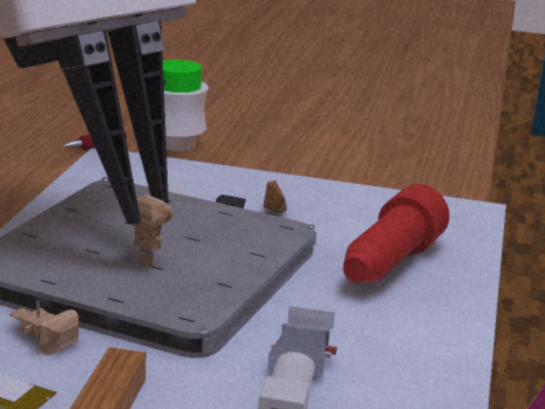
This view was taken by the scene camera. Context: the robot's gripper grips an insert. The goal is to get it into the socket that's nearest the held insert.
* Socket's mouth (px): [156, 267]
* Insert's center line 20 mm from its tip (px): [147, 234]
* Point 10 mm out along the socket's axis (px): [156, 252]

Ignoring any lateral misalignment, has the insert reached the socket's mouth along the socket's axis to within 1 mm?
Yes
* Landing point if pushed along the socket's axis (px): [146, 265]
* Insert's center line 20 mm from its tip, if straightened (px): [146, 234]
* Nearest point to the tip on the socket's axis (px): [156, 267]

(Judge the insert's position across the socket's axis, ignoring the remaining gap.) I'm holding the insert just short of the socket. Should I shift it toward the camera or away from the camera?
I should shift it toward the camera.

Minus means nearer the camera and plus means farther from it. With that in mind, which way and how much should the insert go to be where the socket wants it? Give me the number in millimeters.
-4 mm

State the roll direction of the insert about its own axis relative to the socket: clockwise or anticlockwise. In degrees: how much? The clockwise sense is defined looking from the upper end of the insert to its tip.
Can't tell exactly from this view: somewhere between 25° clockwise and 8° anticlockwise. I'd look again from closer, or from another side.

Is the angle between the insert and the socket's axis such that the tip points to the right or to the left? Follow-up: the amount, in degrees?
Left, 1°

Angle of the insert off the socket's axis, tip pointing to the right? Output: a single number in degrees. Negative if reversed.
-1

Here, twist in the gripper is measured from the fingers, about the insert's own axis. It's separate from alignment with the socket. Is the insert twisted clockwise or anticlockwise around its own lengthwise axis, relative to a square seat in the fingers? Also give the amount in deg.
Hard to tell from this view: probably between 20° clockwise and 12° anticlockwise. A closer look or another angle would help.
